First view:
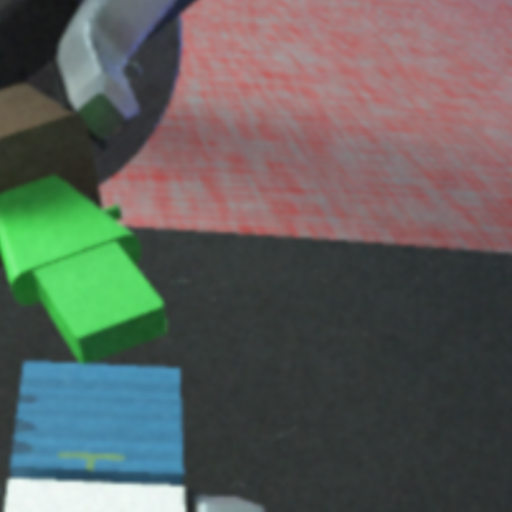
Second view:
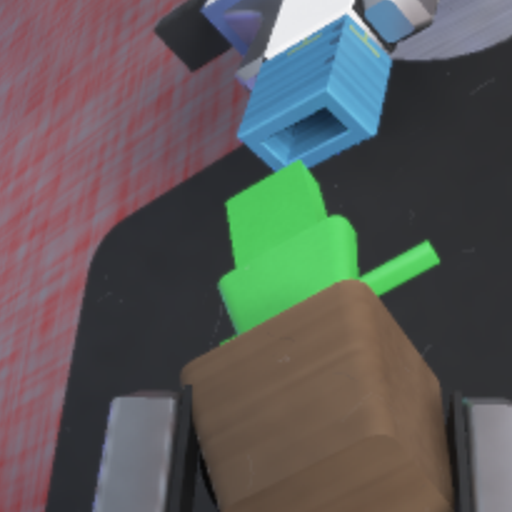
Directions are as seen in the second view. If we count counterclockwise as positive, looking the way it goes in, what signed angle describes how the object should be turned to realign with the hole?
11°
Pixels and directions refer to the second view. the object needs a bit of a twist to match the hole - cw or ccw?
ccw
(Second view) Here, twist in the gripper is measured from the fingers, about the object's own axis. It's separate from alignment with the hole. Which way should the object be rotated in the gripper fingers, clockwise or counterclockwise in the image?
Clockwise
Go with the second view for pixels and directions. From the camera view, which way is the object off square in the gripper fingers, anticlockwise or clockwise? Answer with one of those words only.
anticlockwise
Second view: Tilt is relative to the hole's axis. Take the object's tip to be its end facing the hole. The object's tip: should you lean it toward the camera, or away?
toward
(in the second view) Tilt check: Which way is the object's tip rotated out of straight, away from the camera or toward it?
The tip is rotated 17° away from the camera.
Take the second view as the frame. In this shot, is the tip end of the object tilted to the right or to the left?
It's tilted to the left.
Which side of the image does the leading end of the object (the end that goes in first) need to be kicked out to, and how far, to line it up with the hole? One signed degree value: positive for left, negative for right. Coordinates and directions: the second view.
-16°
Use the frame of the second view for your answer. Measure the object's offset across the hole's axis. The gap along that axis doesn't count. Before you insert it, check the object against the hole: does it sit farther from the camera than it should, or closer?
Farther
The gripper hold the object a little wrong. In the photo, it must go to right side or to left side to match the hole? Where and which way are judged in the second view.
Right side
